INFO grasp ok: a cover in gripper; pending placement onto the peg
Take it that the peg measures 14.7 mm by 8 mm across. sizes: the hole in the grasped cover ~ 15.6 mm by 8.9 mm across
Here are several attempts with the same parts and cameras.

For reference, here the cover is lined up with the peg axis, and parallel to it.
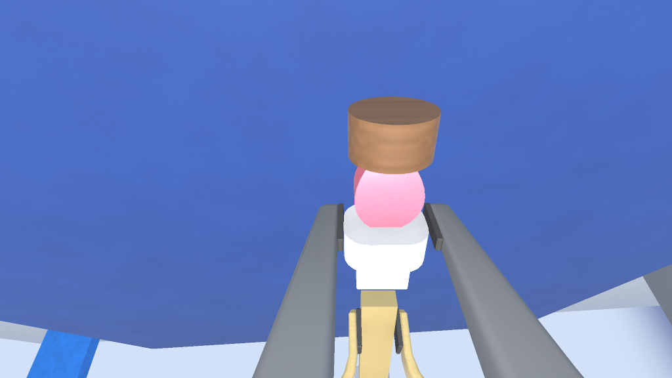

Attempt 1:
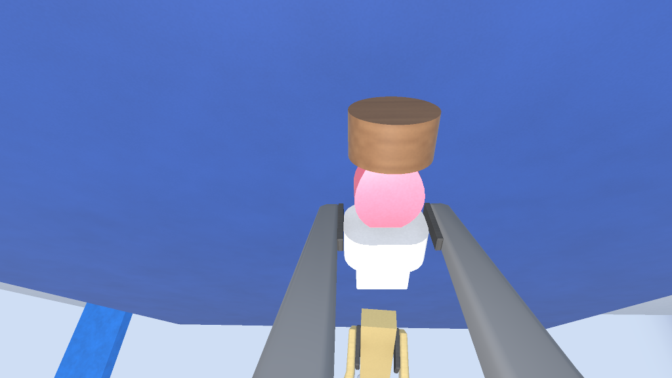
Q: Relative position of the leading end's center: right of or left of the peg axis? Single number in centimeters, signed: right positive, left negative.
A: -0.05

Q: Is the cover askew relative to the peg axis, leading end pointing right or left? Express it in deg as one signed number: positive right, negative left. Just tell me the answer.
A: 0

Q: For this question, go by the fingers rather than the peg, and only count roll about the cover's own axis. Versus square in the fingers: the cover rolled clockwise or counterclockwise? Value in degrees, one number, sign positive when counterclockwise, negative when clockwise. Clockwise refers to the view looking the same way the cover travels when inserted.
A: 0

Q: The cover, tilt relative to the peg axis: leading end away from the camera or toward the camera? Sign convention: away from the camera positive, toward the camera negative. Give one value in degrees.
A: -2

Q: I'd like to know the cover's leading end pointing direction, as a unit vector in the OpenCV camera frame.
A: [0.01, 0.83, 0.55]

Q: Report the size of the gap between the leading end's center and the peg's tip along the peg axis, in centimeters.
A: 2.08 cm

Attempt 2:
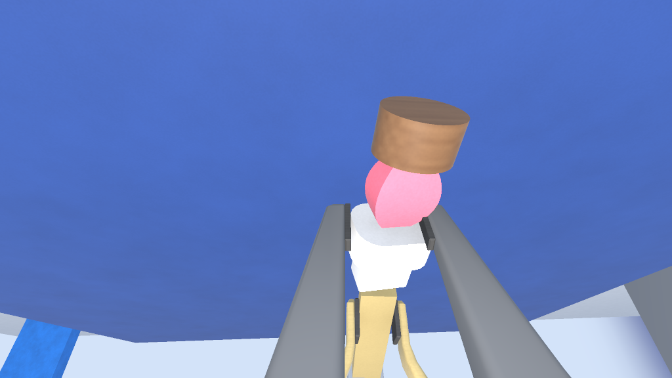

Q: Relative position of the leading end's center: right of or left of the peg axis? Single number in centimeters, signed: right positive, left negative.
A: -0.08

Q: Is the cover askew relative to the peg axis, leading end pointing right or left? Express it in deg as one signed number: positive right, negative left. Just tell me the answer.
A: -5

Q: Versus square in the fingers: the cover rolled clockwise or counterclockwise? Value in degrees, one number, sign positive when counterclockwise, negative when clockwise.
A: 14

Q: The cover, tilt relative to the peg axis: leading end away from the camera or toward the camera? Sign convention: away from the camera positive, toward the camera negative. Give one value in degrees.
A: -2

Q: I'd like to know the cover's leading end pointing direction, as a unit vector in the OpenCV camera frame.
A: [-0.13, 0.83, 0.54]

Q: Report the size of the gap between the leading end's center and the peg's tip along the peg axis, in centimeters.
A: 0.97 cm

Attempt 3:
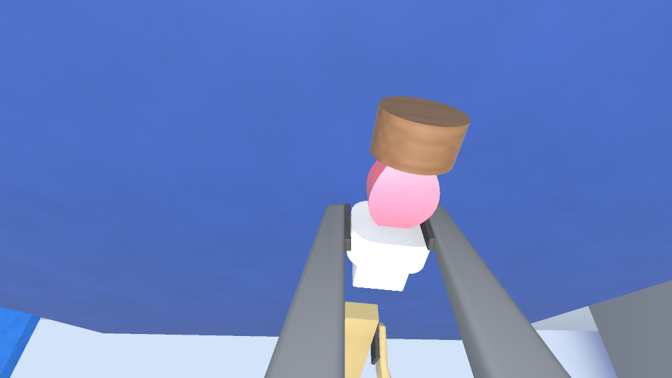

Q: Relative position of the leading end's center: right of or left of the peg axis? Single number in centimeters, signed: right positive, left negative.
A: 0.20

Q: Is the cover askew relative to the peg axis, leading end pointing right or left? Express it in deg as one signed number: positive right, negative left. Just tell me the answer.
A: 0

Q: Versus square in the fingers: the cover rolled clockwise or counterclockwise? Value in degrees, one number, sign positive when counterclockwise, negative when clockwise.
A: 0

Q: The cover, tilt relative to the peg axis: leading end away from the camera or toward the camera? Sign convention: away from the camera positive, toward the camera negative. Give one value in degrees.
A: 0

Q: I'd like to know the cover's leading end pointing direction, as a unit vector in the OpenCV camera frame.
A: [-0.13, 0.83, 0.54]

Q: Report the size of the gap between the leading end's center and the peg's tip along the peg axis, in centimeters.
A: 2.48 cm

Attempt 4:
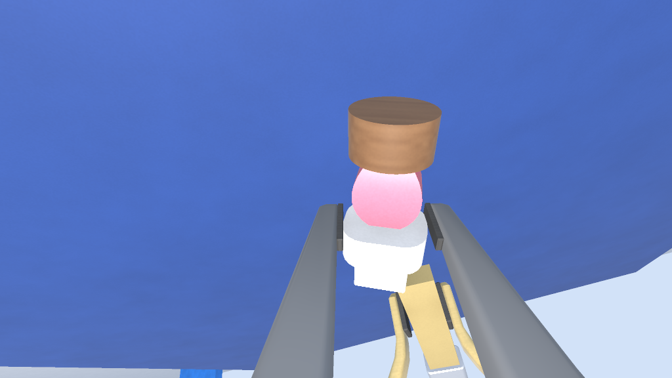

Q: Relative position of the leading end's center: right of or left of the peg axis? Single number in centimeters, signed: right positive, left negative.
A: -1.18

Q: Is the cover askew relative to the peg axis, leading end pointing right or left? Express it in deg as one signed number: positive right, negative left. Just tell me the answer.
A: -19

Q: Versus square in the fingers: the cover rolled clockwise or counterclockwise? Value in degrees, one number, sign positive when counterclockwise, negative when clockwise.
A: -11

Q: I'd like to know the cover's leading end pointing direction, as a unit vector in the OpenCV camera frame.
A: [0.01, 0.83, 0.55]

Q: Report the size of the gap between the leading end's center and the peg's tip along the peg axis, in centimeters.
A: 0.43 cm

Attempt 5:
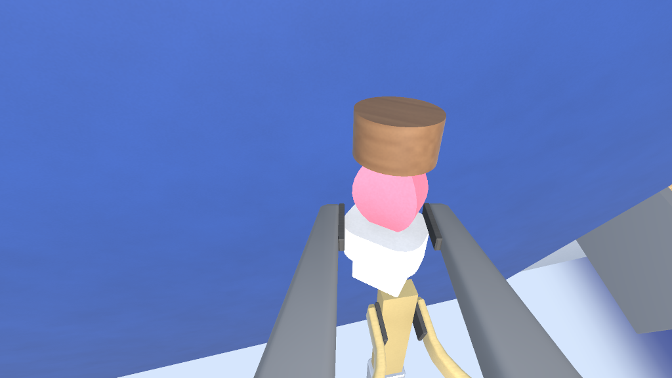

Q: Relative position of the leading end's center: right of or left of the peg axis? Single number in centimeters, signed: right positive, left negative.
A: -0.76

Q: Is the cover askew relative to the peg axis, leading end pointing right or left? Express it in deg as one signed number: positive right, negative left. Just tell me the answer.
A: -1

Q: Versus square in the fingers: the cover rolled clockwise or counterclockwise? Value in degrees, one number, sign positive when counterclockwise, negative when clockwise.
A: -30

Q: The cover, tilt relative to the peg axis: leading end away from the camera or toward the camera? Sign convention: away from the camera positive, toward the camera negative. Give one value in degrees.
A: -1

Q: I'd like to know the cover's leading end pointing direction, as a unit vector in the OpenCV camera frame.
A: [0.00, 0.83, 0.56]

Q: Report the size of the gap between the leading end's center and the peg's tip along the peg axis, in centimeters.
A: 0.97 cm

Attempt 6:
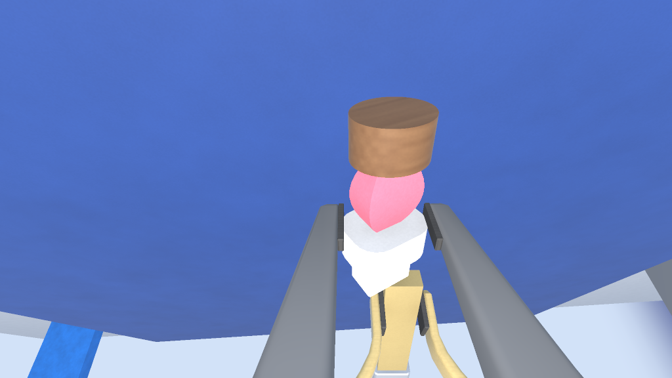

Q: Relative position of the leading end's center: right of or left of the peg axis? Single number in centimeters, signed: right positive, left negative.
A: -0.90

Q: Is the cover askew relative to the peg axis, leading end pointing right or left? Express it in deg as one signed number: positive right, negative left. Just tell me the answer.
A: 0

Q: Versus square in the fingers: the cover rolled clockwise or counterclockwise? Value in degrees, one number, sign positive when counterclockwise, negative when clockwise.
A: 32

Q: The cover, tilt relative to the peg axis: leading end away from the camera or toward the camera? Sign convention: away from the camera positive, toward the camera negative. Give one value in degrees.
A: 1

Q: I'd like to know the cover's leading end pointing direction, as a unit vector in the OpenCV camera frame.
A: [0.02, 0.82, 0.57]

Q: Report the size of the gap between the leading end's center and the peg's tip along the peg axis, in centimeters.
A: 0.21 cm

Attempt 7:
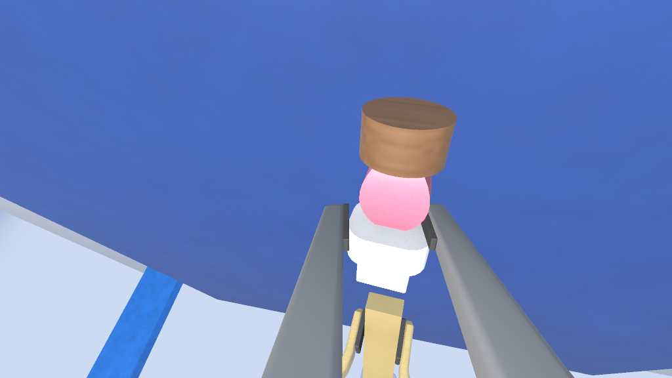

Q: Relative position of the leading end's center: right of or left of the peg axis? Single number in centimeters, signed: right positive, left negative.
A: -0.18

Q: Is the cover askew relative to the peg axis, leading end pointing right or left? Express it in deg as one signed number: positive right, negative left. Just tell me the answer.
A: -3

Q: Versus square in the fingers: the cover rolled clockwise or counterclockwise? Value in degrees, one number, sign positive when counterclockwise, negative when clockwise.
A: -16

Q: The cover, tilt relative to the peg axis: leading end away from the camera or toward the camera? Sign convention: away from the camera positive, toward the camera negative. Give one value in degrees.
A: 0

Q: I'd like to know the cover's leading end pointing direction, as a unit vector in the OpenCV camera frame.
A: [-0.02, 0.81, 0.58]

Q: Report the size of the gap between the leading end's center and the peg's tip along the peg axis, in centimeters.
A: 1.24 cm
